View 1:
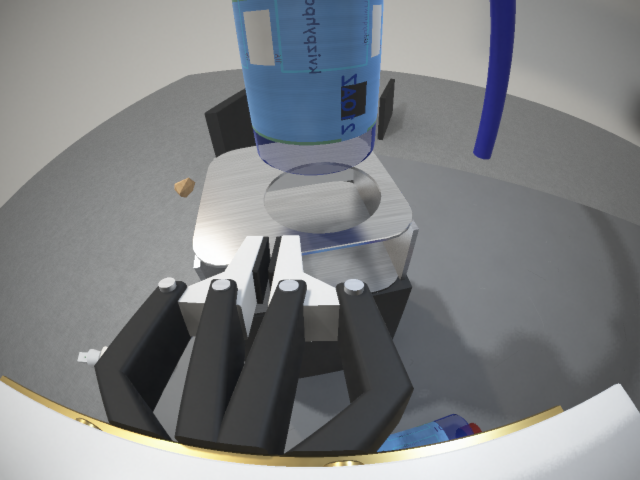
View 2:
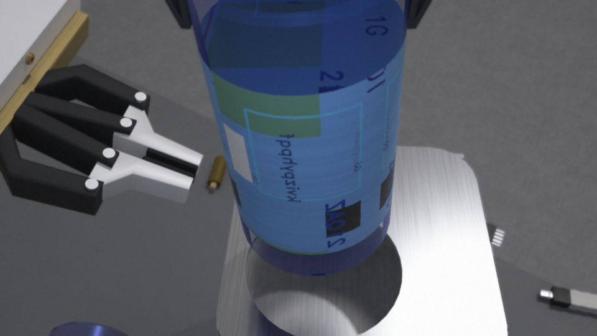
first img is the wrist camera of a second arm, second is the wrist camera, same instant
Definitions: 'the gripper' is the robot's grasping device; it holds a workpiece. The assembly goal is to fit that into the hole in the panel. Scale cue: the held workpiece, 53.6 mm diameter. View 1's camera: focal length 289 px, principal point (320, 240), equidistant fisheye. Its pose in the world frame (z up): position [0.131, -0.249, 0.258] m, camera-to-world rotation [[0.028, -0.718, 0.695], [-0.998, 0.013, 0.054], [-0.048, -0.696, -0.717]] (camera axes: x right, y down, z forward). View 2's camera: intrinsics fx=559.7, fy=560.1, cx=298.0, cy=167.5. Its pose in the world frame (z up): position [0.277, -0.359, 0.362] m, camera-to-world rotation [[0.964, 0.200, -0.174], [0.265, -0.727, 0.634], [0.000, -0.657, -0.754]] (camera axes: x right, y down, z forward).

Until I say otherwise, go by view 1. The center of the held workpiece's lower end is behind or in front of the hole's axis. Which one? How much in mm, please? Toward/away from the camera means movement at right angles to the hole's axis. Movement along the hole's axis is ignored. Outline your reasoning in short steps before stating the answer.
View 1: lower end at (315, 143), hole at (322, 192)
View 2: lower end at (315, 214), hole at (323, 266)
Let g be the gap along the axis, d the offset away from view 1's camera, and s the offset to the right in view 1
s ≈ -1.8 mm
In view 1 it looks 22.7 mm out along the axis: 0.81 g + 0.59 d = 22.7
In view 2 it looks -4.2 mm across the axis (right is positive): 0.99 d - 0.12 s = -4.2
Solving: g = 31.3 mm, d = -4.5 mm
=> in front, 4.5 mm
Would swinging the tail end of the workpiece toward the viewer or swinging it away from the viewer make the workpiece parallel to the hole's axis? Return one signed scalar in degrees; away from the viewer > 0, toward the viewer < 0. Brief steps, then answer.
If it were straight, the workpiece would be seen about 63° from end-on
It's seen about 59° from end-on
Its tail end leans 63 - 59 = 4° toward the viewer, so its lower end points away from the viewer
=> 4
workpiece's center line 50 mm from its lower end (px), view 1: (309, 35)
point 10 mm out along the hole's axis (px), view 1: (321, 176)
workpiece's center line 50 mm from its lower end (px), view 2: (307, 114)
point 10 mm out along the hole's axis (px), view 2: (324, 252)
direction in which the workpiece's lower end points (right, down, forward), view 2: [0.07, 0.66, 0.75]
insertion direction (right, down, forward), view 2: [0.00, 0.66, 0.75]
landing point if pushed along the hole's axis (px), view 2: (313, 260)
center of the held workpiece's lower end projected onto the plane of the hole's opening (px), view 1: (318, 197)
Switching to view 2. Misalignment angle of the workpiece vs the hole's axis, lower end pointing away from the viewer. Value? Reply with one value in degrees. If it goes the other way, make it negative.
0
